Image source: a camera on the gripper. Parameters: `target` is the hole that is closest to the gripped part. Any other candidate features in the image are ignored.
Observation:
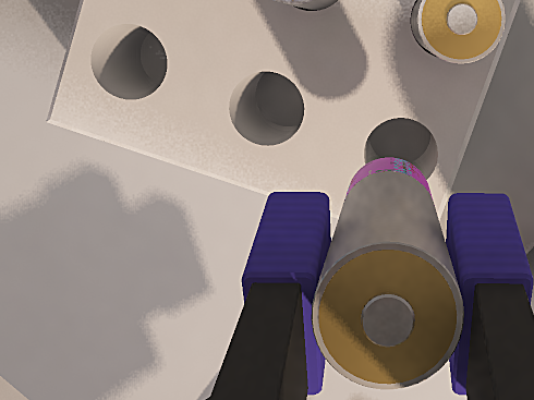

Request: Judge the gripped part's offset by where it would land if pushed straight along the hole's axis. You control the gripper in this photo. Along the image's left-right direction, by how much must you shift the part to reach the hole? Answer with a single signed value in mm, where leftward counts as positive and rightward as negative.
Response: -3.4 mm
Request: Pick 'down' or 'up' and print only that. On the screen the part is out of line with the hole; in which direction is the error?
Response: down
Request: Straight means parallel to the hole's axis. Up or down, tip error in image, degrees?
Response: Down 3°
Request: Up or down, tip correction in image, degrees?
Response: Up 3°
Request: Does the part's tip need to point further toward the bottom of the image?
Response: No
